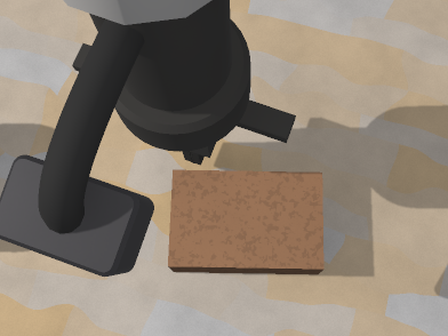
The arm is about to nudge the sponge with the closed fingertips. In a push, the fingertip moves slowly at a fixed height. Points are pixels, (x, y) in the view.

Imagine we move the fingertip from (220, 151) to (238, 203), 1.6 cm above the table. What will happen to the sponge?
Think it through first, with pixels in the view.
In the view, it goes mostly down.
The center of mass is at (246, 223).
The push's line passes through the center of mass.
Pushing down, through the center of mass, slides it with almost no turn.
Answer: It slides along with almost no turn.
